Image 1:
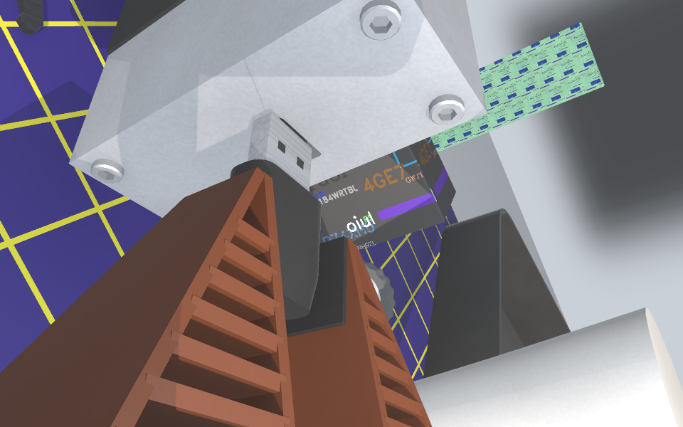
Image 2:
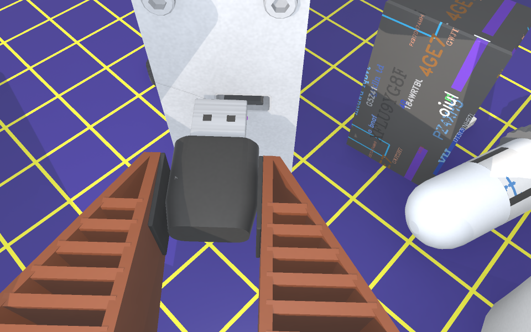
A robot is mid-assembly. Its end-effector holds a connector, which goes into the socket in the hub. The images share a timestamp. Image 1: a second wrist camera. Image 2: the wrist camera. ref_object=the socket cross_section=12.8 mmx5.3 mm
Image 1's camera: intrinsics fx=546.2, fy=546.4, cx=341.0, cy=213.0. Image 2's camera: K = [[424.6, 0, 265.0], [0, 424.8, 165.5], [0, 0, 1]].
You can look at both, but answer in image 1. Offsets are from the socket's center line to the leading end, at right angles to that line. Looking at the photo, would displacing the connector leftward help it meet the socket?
No
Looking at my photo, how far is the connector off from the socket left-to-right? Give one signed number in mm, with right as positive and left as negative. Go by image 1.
-1.7 mm
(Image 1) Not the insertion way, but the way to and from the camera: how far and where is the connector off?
5.0 mm too close to the camera
